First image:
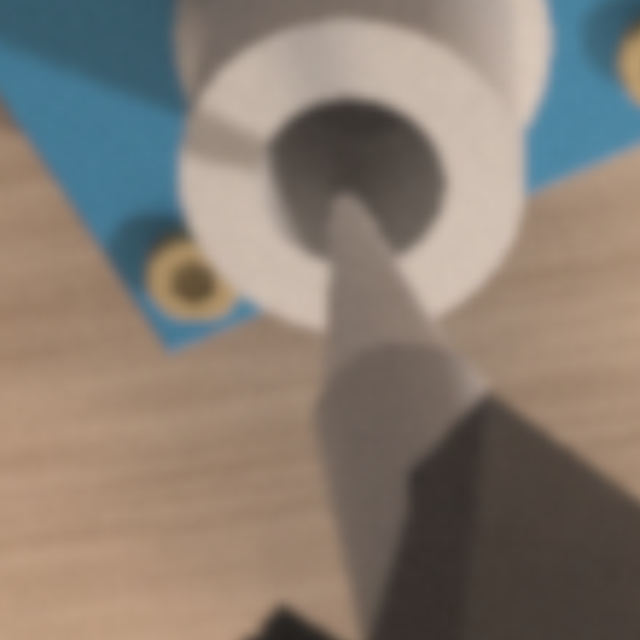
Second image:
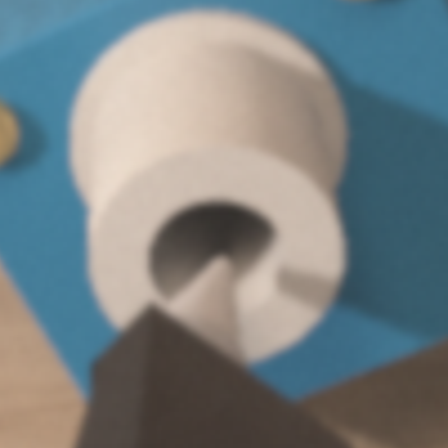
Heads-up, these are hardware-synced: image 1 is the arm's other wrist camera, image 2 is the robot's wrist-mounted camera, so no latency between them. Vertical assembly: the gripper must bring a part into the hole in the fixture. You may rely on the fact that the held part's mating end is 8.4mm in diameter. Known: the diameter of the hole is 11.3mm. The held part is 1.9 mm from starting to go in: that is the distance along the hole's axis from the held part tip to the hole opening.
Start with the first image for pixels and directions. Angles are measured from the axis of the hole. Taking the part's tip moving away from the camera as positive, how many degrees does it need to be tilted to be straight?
6.5°
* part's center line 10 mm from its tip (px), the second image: (203, 319)
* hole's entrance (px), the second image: (216, 260)
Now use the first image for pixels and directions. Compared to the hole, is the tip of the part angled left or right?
Left.
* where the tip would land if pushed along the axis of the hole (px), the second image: (221, 255)
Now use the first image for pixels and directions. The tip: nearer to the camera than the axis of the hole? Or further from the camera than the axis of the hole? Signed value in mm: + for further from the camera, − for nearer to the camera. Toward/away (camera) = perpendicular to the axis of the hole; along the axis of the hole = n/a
0.5
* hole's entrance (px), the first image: (352, 183)
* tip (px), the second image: (222, 267)
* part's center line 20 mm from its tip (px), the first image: (401, 418)
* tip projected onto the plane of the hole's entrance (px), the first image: (345, 190)
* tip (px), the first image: (344, 205)
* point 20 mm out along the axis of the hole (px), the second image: (226, 400)
